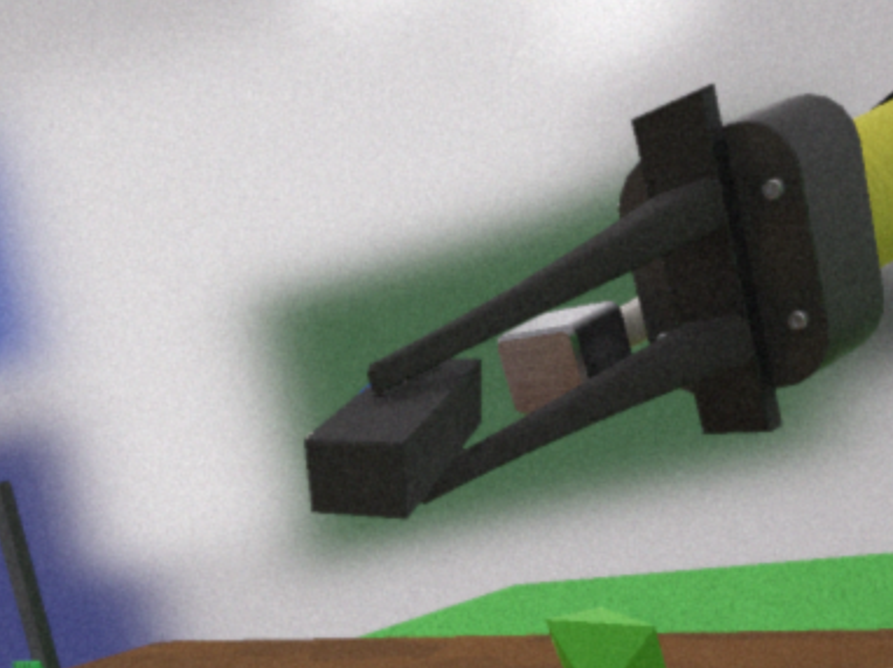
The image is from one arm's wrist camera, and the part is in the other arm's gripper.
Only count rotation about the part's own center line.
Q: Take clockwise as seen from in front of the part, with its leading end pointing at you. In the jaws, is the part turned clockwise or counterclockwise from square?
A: clockwise
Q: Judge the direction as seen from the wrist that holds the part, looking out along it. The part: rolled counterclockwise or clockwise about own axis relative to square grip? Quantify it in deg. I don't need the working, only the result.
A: 17° counterclockwise
